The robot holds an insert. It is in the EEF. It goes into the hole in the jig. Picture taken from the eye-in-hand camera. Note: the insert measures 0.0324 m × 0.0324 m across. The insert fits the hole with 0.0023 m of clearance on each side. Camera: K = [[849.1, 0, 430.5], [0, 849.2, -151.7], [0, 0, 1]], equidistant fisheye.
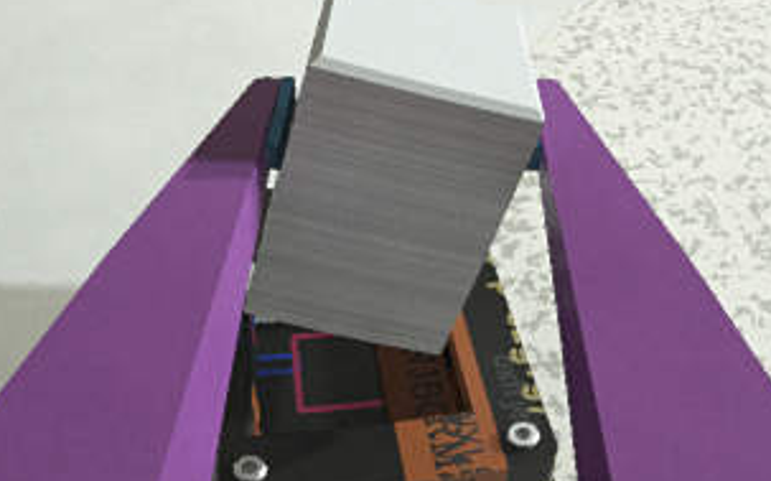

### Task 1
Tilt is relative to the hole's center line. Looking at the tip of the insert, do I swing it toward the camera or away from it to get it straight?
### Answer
Away

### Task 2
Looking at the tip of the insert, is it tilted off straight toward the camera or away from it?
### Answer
Toward

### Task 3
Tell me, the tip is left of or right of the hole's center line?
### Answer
Right

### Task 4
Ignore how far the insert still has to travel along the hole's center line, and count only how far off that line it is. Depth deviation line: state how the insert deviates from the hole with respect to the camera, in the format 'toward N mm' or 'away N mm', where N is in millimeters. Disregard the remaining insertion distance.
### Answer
away 3 mm

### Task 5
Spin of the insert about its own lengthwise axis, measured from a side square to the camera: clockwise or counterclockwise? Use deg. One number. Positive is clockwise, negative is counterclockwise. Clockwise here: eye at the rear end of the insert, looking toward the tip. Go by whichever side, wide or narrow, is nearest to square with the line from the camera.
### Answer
-9

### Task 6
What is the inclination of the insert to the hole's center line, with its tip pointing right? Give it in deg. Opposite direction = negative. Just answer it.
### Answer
-17

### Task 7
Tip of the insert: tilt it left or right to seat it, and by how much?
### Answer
Right by 17°

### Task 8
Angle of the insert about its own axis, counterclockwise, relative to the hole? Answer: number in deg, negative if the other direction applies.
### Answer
-10

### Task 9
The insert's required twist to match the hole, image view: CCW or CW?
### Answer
CCW
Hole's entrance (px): (348, 344)
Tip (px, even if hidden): (347, 274)
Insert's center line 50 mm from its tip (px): (428, 39)
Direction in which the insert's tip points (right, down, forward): [-0.28, 0.93, 0.25]
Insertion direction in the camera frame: [0.00, 0.94, 0.33]
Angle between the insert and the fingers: 94°
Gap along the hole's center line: 1.7 cm
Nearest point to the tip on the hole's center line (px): (342, 286)
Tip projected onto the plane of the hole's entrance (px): (353, 331)
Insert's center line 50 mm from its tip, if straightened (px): (329, 39)
